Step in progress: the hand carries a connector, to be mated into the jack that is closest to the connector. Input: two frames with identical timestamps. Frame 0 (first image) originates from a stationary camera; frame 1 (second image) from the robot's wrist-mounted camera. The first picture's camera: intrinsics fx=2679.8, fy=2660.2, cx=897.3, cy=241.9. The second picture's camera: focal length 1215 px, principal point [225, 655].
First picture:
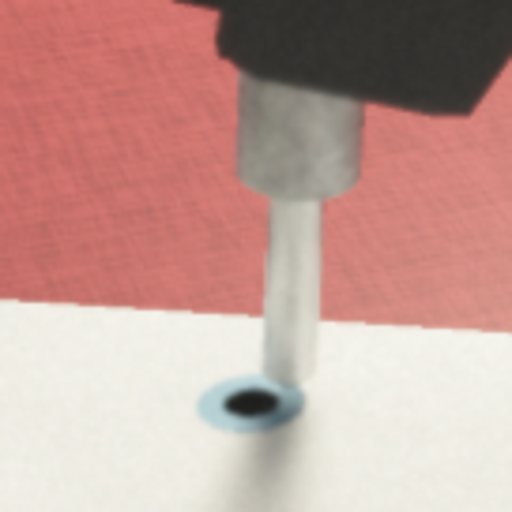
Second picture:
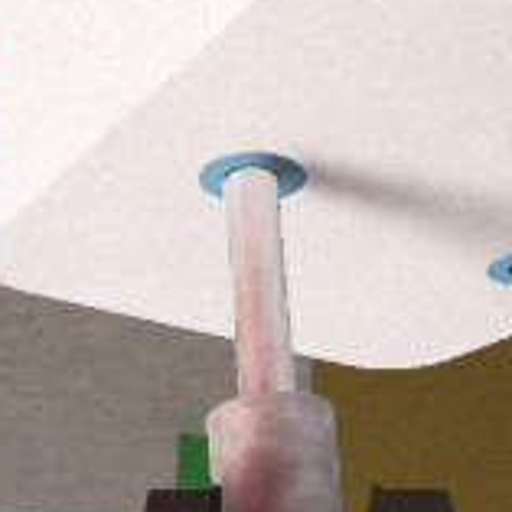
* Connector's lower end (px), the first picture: [288, 376]
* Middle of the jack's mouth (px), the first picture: [251, 403]
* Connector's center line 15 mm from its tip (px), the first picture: [296, 206]
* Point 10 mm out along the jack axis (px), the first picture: [241, 288]
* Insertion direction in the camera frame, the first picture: [-0.05, 0.87, 0.49]
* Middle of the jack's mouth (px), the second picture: [252, 178]
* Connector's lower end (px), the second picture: [249, 176]
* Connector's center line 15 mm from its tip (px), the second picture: [266, 374]
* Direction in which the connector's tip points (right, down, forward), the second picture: [-0.08, -0.98, 0.16]
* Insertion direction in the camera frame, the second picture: [0.00, -1.00, 0.08]
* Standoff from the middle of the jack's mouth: 1.4 mm
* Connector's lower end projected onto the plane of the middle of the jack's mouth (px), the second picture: [249, 158]
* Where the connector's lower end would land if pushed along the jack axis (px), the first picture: [289, 391]
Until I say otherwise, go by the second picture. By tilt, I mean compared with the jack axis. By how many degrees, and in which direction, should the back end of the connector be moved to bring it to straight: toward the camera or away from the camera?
4°, away from the camera
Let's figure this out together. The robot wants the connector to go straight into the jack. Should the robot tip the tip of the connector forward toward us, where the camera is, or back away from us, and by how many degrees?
Forward toward us, 4 degrees.
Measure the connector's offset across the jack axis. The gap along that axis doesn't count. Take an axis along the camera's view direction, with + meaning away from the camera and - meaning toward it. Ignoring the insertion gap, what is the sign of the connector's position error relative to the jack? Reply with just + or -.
-
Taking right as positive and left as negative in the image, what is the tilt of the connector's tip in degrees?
-4°
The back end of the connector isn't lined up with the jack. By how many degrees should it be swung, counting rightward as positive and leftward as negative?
-4°
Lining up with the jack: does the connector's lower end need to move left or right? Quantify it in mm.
0.2 mm right
